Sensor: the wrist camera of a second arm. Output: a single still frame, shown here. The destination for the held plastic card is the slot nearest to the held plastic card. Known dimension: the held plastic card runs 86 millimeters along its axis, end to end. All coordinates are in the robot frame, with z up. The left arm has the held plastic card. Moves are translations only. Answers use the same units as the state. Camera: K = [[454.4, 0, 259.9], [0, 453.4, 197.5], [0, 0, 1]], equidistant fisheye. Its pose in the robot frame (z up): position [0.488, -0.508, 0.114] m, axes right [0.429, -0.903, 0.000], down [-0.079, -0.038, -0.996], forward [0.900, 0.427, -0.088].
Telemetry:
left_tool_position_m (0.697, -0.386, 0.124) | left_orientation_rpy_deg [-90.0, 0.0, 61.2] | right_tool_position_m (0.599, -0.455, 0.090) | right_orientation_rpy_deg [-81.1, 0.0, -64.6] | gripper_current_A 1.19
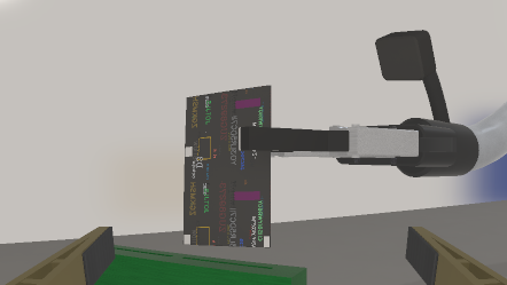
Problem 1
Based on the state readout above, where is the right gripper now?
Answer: (0.599, -0.455, 0.090)

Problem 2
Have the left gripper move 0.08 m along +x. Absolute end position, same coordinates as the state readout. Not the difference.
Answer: (0.777, -0.386, 0.124)
